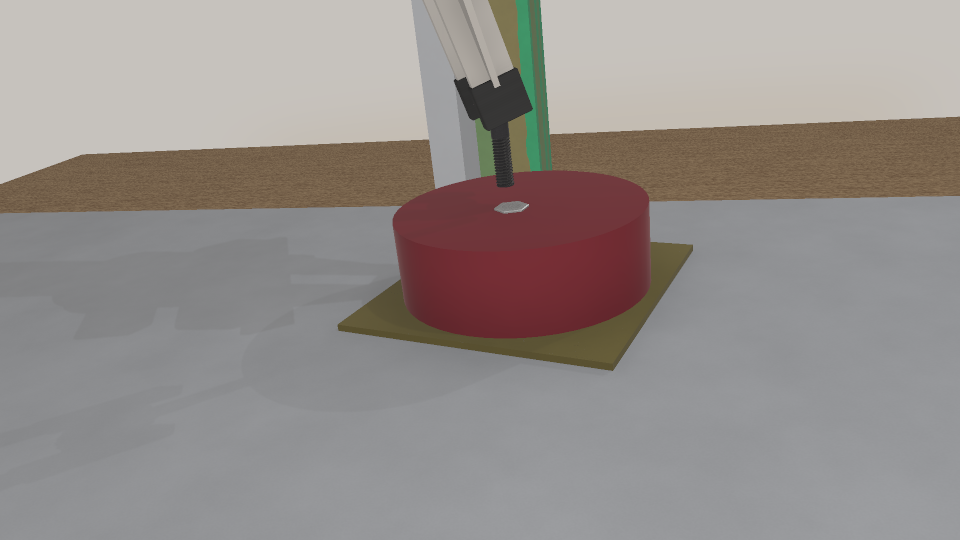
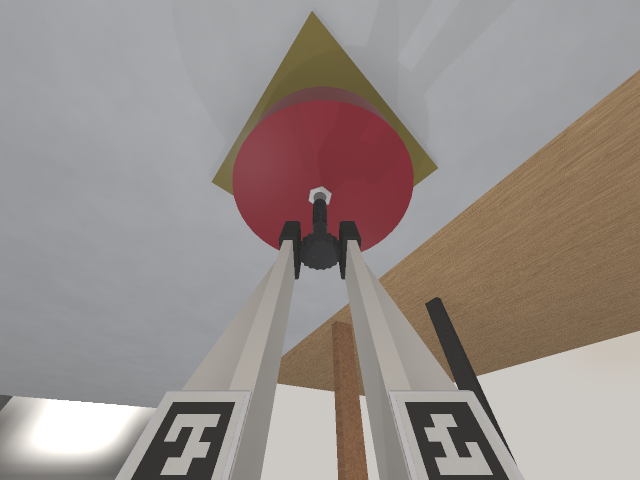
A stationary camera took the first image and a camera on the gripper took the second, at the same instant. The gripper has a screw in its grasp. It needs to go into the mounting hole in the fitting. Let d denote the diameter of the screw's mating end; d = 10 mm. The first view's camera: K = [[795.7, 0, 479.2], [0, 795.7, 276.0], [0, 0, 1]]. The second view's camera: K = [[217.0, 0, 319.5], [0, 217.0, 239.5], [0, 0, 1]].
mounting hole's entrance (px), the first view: (511, 206)
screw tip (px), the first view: (505, 185)
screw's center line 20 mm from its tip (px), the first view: (501, 148)
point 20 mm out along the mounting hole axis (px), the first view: (508, 170)
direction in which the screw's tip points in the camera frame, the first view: [0.11, 0.92, 0.38]
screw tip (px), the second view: (319, 204)
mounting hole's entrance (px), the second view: (319, 197)
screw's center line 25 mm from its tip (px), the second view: (319, 225)
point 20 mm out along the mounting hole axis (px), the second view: (319, 212)
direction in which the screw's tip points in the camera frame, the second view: [0.00, -0.68, 0.73]
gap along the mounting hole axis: 12 mm
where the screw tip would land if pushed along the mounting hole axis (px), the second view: (319, 195)
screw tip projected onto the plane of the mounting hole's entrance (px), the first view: (507, 206)
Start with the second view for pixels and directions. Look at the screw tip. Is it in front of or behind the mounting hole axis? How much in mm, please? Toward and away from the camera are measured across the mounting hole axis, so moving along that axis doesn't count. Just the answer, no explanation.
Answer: 2 mm in front
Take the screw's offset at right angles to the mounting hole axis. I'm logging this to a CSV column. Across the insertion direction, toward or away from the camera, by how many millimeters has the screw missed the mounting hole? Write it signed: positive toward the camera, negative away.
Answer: 2
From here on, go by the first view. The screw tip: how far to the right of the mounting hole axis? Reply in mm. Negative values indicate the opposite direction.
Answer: -2
